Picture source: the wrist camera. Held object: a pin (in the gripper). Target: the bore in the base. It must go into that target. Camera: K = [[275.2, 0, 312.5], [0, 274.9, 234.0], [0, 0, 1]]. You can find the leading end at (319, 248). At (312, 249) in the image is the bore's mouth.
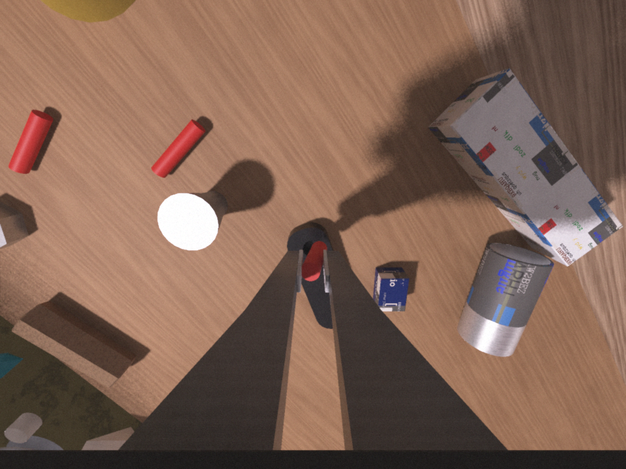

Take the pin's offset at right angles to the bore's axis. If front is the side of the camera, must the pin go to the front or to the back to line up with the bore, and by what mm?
To the back, 5.1 mm.

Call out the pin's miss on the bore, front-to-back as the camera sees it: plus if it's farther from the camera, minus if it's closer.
-5.1 mm

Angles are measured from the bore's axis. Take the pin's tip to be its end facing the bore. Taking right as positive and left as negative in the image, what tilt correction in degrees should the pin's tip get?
-7.6°

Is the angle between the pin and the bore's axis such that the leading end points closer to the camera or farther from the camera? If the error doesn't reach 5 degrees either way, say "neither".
farther

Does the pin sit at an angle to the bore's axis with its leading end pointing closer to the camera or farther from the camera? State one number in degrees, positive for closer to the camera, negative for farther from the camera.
-6.7
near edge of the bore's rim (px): (311, 241)
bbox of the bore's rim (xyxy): [303, 241, 320, 257]
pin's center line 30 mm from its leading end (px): (312, 267)
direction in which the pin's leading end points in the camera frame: [0.13, -0.23, 0.96]
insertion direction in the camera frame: [0.00, -0.34, 0.94]
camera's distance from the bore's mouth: 16.6 cm
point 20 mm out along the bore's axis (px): (311, 263)
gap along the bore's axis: 11.6 mm
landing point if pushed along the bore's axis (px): (318, 241)
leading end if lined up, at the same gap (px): (311, 257)
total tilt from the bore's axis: 10.1 degrees
